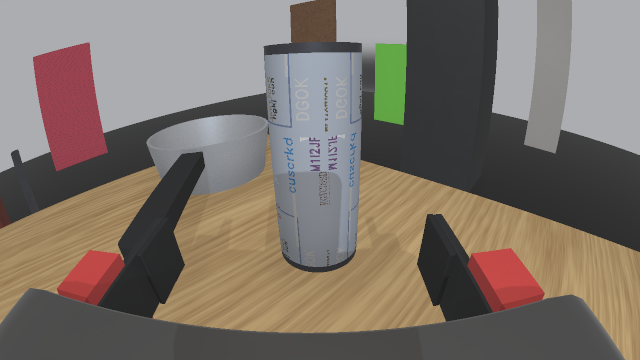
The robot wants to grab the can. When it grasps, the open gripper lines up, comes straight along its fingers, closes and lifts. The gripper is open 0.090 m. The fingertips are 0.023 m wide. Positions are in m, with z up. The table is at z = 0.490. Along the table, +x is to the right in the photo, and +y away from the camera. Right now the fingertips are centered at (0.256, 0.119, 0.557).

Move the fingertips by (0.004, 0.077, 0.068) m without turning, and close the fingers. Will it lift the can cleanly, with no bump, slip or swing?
Yes.

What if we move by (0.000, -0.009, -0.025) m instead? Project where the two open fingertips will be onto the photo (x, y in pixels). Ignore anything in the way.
(188, 304) and (415, 304)

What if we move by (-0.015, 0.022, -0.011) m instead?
(174, 231) and (369, 232)

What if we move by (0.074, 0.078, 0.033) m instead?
(355, 105) and (496, 111)

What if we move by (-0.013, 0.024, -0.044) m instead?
(196, 279) and (367, 281)

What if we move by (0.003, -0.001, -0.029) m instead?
(202, 297) and (415, 296)

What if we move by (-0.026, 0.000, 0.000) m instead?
(125, 238) and (348, 243)

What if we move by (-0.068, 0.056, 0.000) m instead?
(122, 181) and (258, 178)

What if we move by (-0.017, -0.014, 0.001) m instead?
(124, 259) and (381, 267)
